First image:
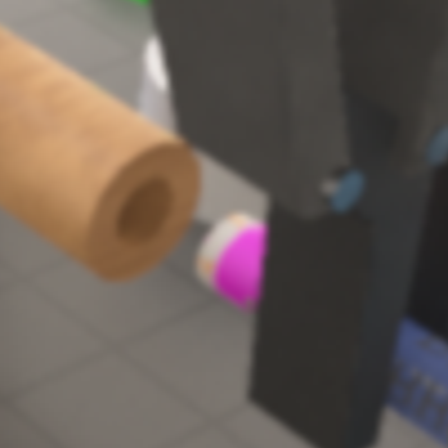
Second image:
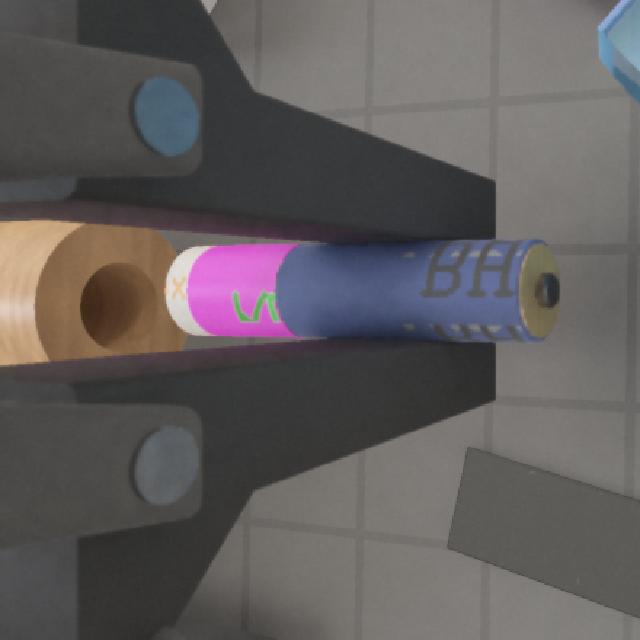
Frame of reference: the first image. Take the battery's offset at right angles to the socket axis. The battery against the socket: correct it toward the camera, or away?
toward the camera

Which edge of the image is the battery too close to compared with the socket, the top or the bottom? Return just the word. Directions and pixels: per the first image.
top

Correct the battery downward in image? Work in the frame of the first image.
Yes
